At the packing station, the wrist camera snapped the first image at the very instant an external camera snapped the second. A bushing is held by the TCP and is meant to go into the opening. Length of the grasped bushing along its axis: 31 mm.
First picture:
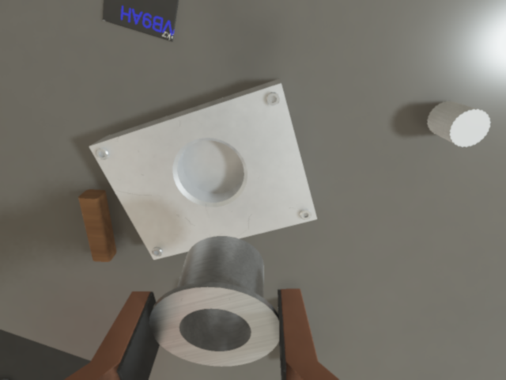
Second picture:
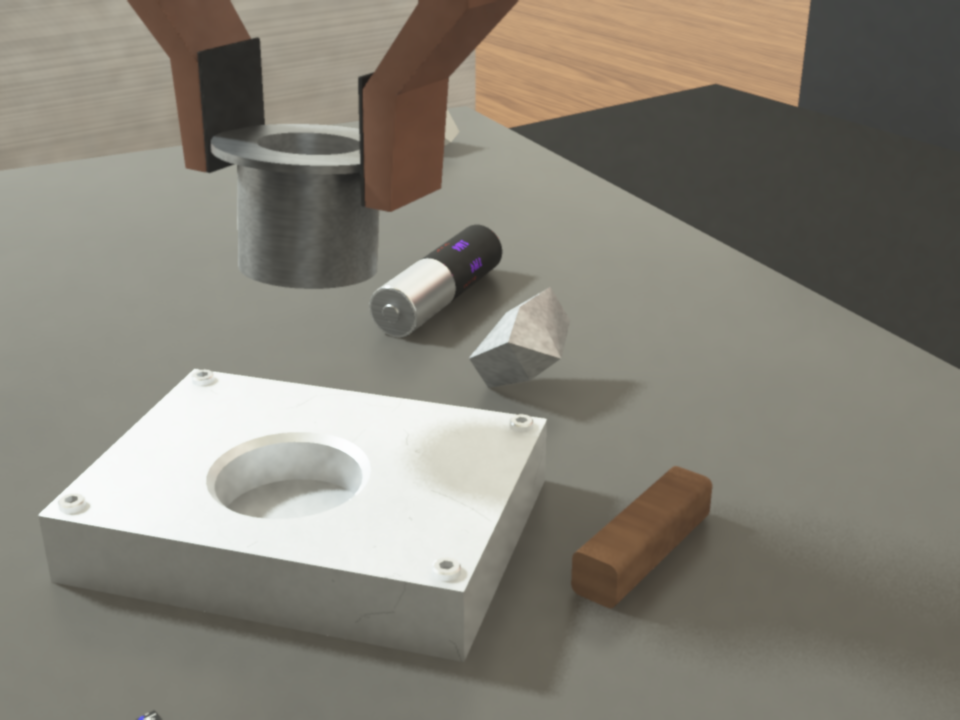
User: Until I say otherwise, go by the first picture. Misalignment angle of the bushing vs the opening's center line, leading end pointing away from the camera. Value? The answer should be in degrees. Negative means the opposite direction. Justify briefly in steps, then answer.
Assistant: Leading end at [224, 265]
30 mm back along its center line: [215, 328]
If it were straight, that would be at [214, 322]
The difference has a component of 6.5 px away from the camera
At about 2.0 px/mm, that's 6.5 / 2.0 = 3.2 mm
Its rear end leans asin(3.2 / 30) = 6° that way, so its leading end points toward the camera
=> -6

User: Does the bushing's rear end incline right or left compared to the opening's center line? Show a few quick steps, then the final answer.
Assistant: Leading end at [224, 265]
30 mm back along its center line: [215, 328]
If it were straight, that would be at [214, 322]
The difference has a component of 2.8 px right
At about 2.82 px/mm, that's 2.8 / 2.82 = 1.0 mm
Its rear end leans asin(1.0 / 30) = 2° that way, so its leading end points left
=> right

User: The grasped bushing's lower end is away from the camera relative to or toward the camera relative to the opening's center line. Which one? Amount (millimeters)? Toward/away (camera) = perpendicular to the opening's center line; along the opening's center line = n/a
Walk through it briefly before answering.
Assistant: The first picture: leading end at [224, 265], opening at [210, 174]
The second picture: leading end at [308, 266], opening at [288, 472]
Let g be the gap along the axis, d the offset away from the first picture's camera, and s the offset to the right in the first picture
s ≈ 18.2 mm
In the first picture it looks 34.7 mm out along the axis: 0.42 g + 0.9 d - 0.12 s = 34.7
In the second picture it looks 50.4 mm out along the axis: 0.85 g + 0.26 d + 0.46 s = 50.4
Solving: g = 43.1 mm, d = 20.9 mm
=> 20.9 mm away
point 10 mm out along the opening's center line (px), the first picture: [206, 182]
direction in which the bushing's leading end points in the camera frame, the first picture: [0.03, -0.54, 0.84]
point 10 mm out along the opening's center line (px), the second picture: [285, 437]
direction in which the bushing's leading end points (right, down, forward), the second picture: [-0.06, 0.93, 0.37]
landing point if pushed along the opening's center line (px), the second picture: [318, 417]
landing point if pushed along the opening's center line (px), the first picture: [233, 215]

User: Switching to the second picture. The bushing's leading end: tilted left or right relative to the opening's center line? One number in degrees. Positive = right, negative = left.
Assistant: -4
